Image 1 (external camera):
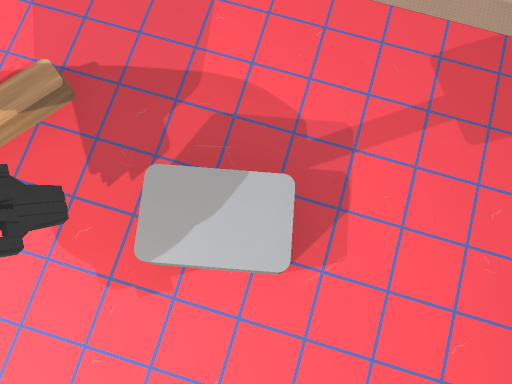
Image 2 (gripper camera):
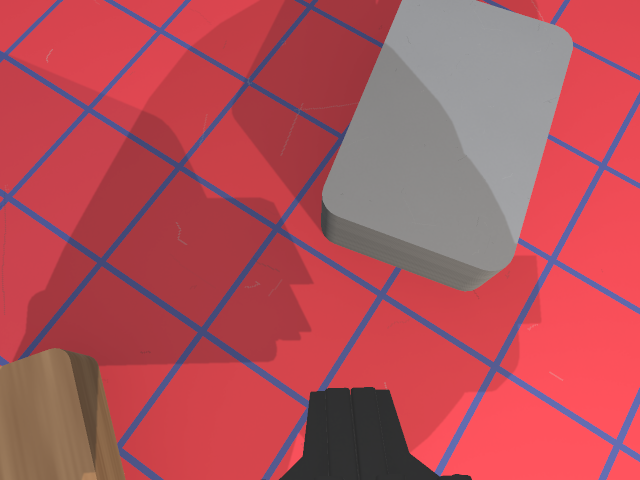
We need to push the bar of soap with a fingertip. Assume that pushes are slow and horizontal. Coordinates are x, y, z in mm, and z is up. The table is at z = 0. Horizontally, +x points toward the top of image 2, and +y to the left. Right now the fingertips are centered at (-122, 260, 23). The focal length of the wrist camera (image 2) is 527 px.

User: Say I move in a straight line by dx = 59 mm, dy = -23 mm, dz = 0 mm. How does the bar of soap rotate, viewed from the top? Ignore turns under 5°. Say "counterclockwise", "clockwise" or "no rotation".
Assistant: no rotation
